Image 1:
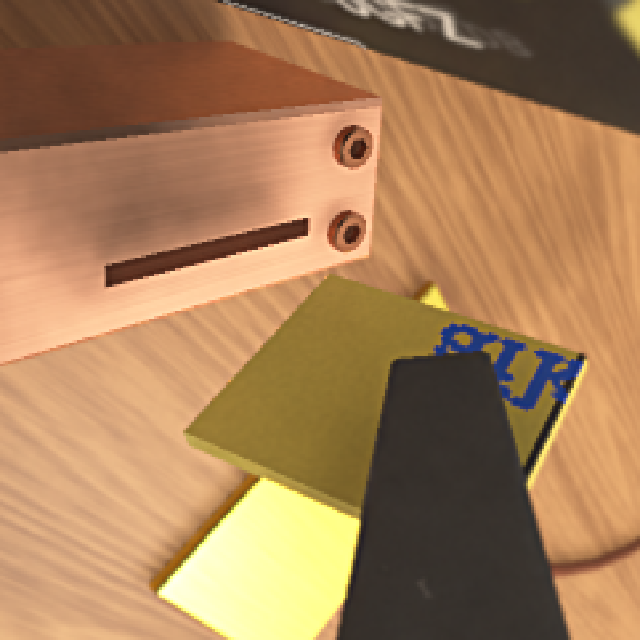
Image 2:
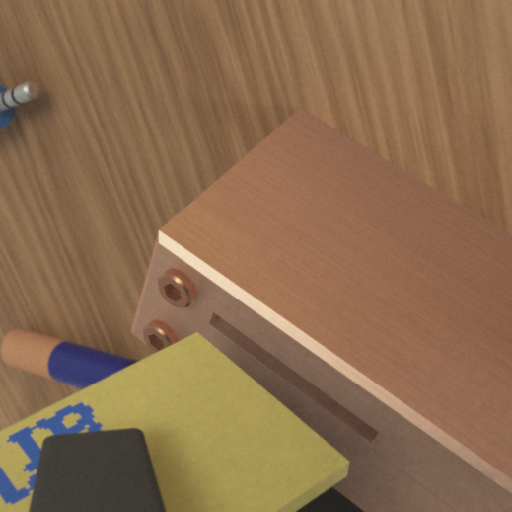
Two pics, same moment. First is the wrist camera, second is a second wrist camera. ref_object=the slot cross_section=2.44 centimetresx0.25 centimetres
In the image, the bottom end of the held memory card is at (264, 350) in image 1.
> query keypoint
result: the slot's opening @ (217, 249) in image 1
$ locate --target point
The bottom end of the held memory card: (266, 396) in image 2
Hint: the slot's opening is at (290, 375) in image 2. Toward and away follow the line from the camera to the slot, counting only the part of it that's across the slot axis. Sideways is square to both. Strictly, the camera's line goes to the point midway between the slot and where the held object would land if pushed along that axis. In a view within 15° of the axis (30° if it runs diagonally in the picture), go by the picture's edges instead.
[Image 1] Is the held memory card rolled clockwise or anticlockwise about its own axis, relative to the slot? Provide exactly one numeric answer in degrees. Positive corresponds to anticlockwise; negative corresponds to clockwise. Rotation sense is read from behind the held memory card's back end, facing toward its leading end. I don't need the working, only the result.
19
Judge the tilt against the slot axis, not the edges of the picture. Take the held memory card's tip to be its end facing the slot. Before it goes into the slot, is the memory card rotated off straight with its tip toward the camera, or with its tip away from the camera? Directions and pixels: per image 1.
It's rotated with its tip toward the camera.
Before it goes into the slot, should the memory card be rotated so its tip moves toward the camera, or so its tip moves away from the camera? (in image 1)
It should be rotated so its tip moves away from the camera.
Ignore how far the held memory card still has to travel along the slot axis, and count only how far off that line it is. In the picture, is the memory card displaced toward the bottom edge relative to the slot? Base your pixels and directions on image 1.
Yes
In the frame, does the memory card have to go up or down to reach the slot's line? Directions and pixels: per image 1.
It has to go up in the frame.
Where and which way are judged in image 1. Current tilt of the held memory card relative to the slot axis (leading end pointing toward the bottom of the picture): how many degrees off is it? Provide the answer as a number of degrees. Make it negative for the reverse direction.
13
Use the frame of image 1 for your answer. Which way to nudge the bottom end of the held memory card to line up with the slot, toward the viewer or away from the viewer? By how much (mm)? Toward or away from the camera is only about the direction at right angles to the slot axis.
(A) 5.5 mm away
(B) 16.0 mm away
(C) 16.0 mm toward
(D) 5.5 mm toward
D
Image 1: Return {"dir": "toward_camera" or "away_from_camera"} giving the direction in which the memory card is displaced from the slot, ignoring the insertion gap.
{"dir": "away_from_camera"}
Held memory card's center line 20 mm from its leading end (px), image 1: (429, 411)
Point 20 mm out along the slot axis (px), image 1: (326, 323)
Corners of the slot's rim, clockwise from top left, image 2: (213, 312), (379, 432), (371, 442), (209, 323)
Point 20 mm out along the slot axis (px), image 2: (198, 491)
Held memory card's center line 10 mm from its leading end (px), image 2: (194, 439)
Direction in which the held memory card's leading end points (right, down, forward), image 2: [0.82, -0.34, 0.47]
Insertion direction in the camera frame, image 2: [0.60, -0.52, 0.60]
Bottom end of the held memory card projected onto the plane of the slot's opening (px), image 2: (311, 341)
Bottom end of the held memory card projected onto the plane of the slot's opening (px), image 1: (215, 311)
